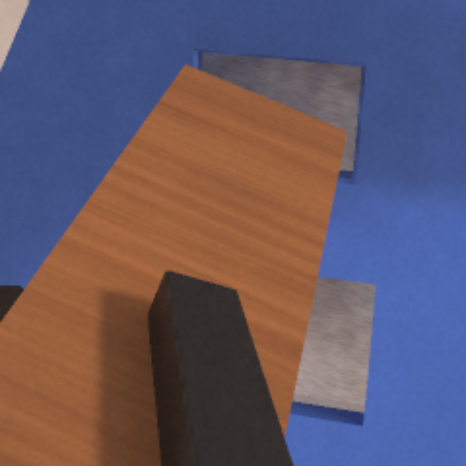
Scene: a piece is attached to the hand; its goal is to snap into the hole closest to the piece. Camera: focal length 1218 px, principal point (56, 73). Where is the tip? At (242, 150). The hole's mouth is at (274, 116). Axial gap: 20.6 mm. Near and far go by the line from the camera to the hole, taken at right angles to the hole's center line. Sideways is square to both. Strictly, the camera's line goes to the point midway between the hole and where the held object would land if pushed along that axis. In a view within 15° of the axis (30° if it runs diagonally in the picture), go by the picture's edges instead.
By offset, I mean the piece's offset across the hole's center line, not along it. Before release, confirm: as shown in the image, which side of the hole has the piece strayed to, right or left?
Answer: Left
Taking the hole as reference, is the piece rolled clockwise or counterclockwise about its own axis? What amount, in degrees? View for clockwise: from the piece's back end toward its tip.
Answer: 18° clockwise
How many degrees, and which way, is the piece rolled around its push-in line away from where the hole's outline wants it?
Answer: 18° clockwise.
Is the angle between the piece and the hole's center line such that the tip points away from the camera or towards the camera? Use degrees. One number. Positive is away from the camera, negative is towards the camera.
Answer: 0
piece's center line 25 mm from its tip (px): (219, 205)
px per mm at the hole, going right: 5.5
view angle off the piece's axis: 21°
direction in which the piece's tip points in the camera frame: [0.28, -0.27, 0.92]
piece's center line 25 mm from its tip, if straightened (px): (217, 204)
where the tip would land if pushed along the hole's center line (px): (260, 114)
